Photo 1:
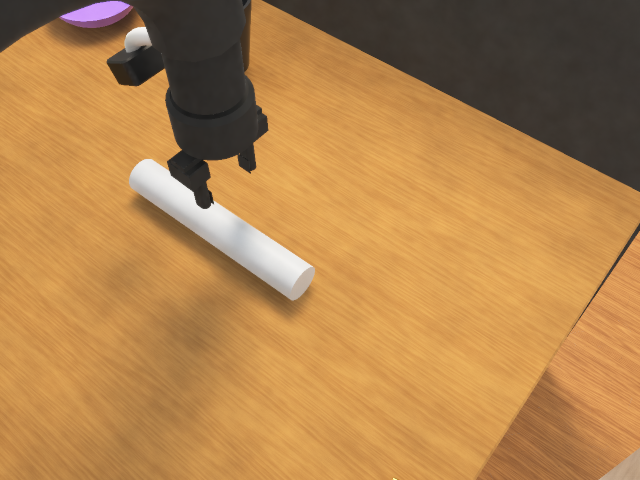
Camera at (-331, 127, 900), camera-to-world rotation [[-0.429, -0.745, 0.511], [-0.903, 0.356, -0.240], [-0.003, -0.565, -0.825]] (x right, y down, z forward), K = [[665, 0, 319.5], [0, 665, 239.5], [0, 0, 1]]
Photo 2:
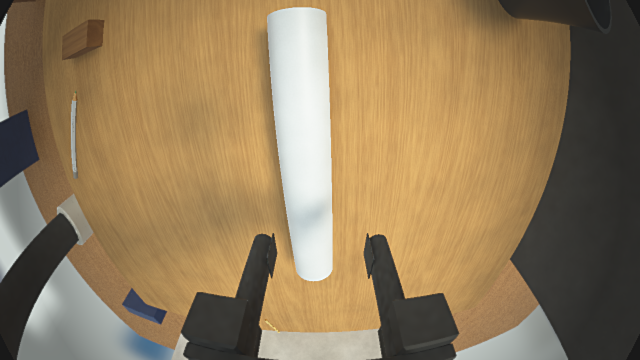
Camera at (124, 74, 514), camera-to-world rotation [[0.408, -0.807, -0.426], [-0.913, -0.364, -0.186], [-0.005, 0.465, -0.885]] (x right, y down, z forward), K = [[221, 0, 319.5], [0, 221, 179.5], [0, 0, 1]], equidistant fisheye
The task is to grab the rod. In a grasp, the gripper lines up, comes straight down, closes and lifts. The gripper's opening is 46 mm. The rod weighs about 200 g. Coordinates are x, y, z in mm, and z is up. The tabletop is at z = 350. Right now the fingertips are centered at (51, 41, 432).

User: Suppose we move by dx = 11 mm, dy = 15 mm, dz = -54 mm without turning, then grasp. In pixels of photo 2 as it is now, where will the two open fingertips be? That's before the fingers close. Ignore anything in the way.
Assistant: (273, 169) and (340, 170)

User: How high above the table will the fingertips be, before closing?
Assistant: 29 mm

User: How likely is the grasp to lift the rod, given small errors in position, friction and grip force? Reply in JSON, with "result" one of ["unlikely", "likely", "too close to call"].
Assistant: {"result": "too close to call"}

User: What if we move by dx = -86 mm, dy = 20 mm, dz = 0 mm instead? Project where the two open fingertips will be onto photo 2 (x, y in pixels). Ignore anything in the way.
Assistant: (222, 301) and (279, 308)

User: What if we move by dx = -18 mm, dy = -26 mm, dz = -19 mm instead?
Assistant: (310, 252) and (379, 251)

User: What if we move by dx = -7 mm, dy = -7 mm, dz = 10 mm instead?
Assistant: (282, 270) and (372, 270)

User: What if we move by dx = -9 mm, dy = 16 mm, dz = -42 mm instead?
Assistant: (259, 201) and (327, 202)
